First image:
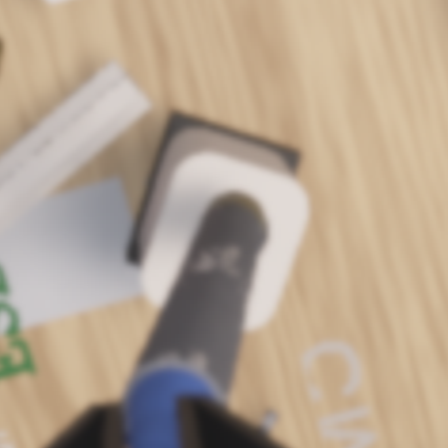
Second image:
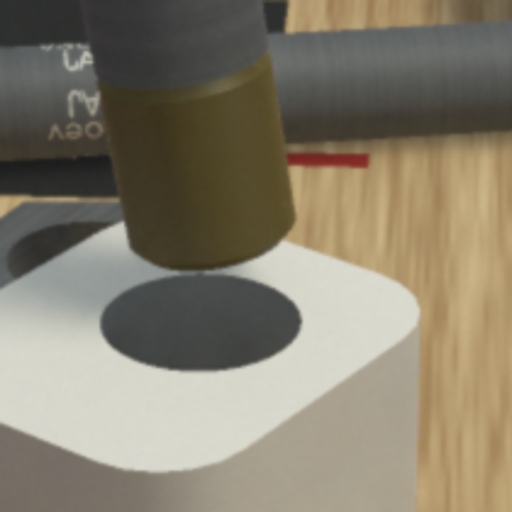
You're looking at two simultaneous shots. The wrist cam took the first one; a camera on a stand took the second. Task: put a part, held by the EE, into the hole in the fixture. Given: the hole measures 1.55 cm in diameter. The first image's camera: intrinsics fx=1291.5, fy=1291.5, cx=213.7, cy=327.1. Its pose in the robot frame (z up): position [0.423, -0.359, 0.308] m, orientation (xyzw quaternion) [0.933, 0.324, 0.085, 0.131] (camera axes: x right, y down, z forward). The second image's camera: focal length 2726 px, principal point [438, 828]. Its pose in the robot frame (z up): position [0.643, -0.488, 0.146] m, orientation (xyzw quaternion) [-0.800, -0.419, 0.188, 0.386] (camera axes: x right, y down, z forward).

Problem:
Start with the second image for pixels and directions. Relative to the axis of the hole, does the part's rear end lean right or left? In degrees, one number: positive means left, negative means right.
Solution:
+7.8
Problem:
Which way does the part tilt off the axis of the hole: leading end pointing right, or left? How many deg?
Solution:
Right, 7.8 deg
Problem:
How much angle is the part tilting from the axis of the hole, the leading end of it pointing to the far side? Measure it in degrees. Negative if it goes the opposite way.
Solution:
-4.4
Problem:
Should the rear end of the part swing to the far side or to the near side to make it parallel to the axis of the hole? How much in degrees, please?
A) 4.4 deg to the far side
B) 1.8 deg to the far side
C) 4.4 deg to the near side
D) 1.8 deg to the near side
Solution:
C
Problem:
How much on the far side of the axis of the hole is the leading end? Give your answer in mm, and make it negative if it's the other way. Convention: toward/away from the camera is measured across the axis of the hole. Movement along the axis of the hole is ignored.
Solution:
+3.5
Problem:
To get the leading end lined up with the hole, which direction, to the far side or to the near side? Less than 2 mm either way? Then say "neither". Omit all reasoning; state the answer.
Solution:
Near side
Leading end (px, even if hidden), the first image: [235, 220]
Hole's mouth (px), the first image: [233, 232]
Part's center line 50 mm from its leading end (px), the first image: [216, 278]
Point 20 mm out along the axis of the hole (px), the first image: [242, 255]
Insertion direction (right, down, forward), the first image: [-0.07, -0.30, 0.95]
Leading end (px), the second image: [214, 241]
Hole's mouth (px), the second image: [201, 321]
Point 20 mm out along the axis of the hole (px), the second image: [192, 74]
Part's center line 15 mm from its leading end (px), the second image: [180, 51]
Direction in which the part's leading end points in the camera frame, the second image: [0.12, 0.81, 0.58]
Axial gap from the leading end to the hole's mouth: 5.0 mm
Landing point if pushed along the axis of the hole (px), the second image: [216, 299]
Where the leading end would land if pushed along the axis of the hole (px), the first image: [233, 215]
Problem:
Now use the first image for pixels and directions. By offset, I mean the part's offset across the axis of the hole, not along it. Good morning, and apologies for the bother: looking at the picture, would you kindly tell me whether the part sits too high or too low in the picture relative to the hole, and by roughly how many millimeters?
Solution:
Too high, by 3.7 mm
